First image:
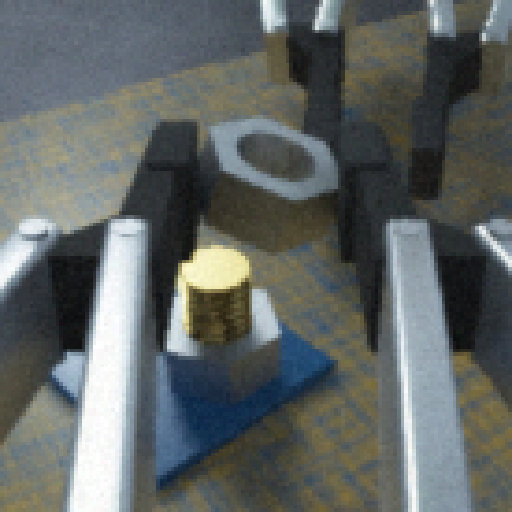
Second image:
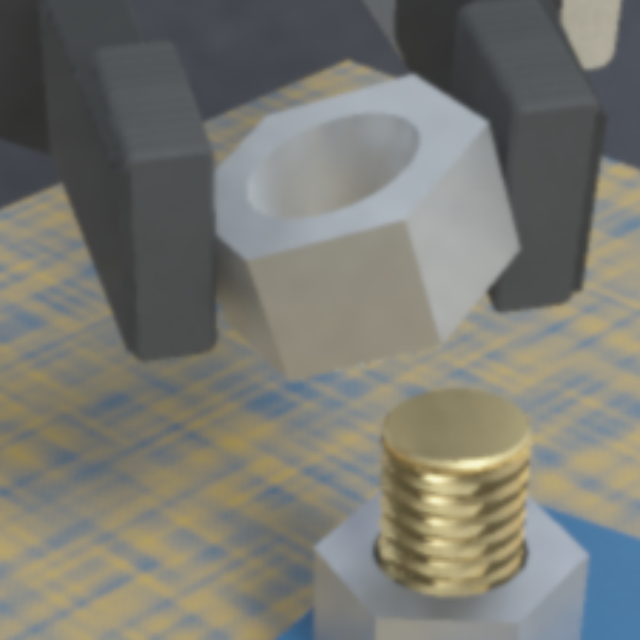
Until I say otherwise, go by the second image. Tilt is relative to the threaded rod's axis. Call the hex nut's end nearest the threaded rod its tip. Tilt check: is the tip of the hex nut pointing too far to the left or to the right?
right
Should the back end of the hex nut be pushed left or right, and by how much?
Right, 16°
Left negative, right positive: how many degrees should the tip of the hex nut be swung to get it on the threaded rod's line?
-16°
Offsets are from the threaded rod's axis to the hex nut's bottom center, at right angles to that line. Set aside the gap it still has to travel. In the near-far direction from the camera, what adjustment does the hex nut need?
Move it farther from the camera.
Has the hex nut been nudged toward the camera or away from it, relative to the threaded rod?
Toward it
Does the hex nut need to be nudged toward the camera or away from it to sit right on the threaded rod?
Away from it
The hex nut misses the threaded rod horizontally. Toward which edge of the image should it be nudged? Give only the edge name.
right
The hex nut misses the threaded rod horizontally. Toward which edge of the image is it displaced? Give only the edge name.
left
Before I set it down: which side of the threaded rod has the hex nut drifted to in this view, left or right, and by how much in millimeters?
Left, 9.0 millimeters
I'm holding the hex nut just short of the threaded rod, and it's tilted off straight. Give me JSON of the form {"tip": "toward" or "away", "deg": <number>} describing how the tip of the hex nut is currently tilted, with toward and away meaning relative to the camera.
{"tip": "away", "deg": 5}
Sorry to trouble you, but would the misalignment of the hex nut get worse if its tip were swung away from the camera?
Yes
